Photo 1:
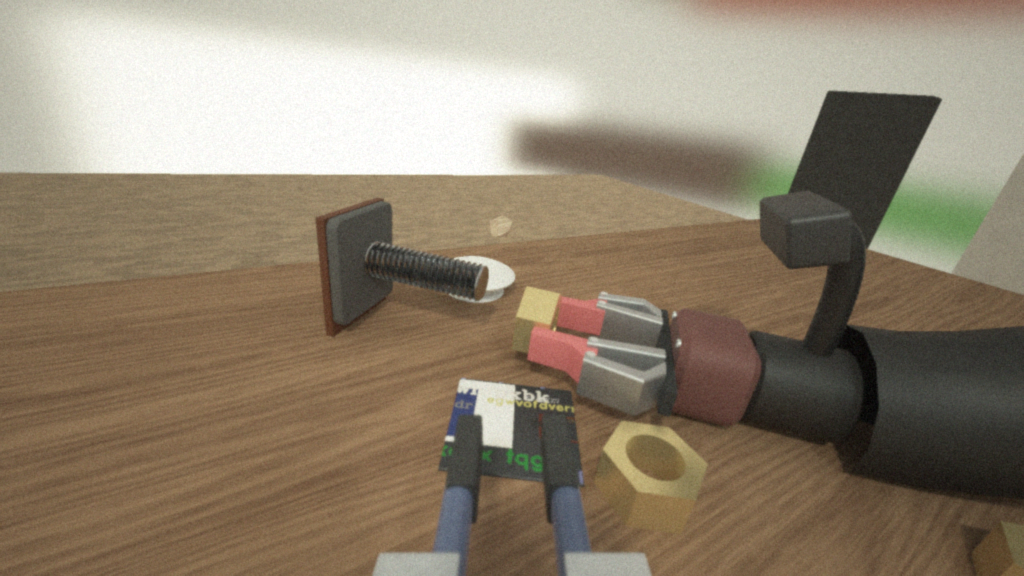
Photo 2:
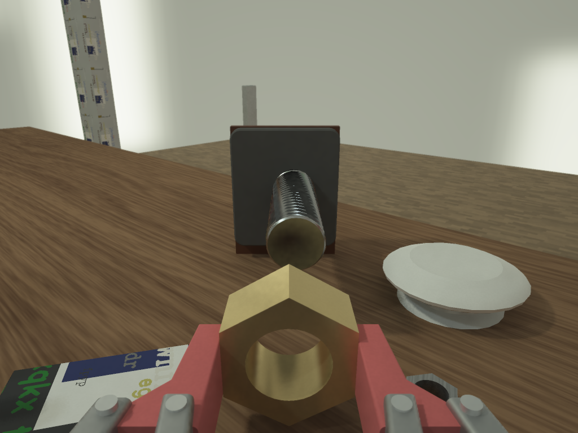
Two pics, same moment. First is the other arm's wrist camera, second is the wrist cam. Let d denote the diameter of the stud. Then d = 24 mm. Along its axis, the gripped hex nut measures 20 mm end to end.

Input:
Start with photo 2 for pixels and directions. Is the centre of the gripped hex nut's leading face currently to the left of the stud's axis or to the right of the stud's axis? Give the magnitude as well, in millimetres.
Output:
3.0 mm left
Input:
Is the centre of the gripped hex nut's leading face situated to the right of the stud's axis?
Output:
No
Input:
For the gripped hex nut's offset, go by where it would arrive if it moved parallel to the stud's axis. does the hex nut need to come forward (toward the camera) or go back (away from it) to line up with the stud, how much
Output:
forward, 16.4 mm
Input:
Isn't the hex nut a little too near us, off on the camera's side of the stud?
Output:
No
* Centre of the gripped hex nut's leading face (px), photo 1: (521, 318)
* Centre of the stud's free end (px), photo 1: (483, 283)
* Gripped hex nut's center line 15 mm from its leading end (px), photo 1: (545, 324)
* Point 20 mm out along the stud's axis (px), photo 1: (513, 290)
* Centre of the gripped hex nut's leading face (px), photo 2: (288, 323)
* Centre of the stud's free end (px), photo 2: (295, 244)
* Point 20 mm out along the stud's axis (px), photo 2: (296, 268)
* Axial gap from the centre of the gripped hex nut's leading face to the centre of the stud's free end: 28.0 mm
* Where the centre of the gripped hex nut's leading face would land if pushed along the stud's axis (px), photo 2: (288, 282)
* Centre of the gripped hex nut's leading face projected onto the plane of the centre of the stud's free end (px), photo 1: (479, 308)
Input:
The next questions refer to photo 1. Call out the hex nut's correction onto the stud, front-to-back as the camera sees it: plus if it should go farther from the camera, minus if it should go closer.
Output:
-5.2 mm
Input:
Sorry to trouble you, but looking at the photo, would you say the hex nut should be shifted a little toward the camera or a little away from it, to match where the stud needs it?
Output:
toward
